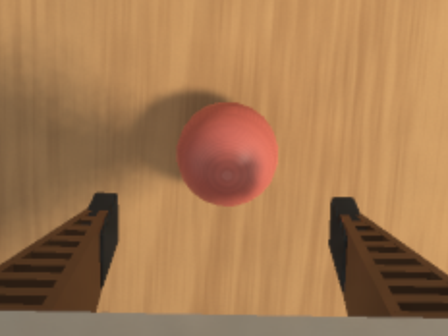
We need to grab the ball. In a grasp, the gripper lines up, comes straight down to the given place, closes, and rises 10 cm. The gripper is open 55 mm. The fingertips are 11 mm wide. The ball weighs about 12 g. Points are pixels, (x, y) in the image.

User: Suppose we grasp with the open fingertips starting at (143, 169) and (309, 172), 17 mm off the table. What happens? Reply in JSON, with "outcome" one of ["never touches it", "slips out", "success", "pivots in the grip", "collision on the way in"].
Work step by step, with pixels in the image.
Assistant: Way in: clear.
The fingers overlap it by 17 mm from their tips.
Width at the pads: 33 mm
Once gripped, the pads press on it head-on.
Weight: about 12 g
Center of mass: (227, 153), 6 mm horizontally from the middle of where it's gripped
The pads can hold that.
Answer: {"outcome": "success"}
